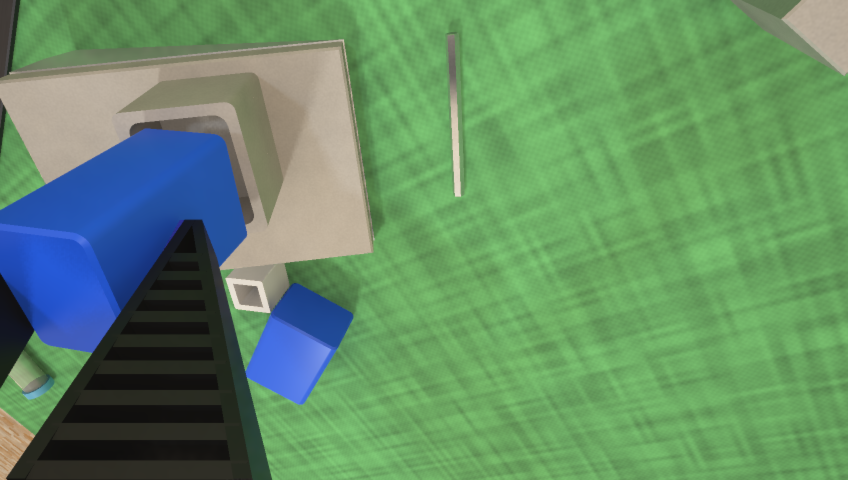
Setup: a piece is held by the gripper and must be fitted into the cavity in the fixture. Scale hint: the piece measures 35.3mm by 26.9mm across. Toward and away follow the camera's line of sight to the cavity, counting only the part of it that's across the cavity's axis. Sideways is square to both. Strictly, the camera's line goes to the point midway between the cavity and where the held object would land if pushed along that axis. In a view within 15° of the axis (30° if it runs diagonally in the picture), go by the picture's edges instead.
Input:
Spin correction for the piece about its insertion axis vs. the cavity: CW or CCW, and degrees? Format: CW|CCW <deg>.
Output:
CCW 5
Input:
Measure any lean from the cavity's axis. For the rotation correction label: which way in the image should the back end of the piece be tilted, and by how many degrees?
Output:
Right, 11°
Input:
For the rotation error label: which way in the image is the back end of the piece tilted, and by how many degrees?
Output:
Left, 11°
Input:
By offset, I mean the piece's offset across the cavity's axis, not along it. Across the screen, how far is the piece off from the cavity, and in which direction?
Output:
2 mm to the right
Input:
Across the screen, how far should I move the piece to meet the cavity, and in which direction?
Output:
2 mm to the left
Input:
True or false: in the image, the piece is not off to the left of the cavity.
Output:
True
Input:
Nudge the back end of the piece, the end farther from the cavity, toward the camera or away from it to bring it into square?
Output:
Toward the camera
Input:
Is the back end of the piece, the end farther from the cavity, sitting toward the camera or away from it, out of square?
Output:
Away from it
